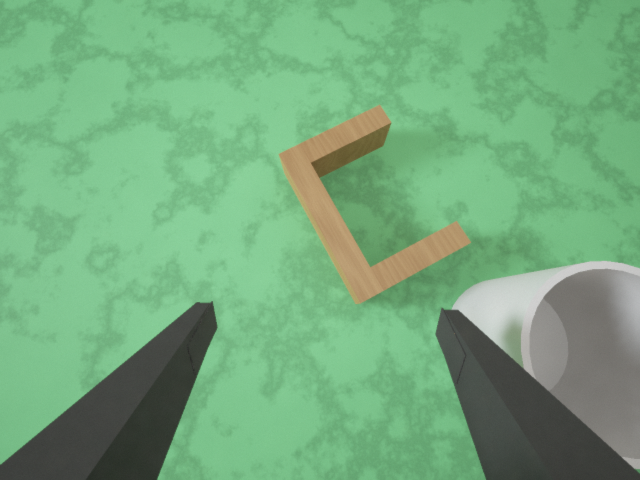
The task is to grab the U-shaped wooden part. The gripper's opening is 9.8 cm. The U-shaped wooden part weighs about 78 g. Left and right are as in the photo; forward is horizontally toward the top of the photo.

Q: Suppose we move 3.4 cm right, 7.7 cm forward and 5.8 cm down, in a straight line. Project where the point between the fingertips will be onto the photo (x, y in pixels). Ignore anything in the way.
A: (375, 198)

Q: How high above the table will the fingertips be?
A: 2.9 cm

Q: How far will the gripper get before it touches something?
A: About 6.7 cm

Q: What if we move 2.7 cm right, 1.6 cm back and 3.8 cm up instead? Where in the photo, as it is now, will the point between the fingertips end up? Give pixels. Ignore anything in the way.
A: (413, 374)

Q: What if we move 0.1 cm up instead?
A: (325, 317)
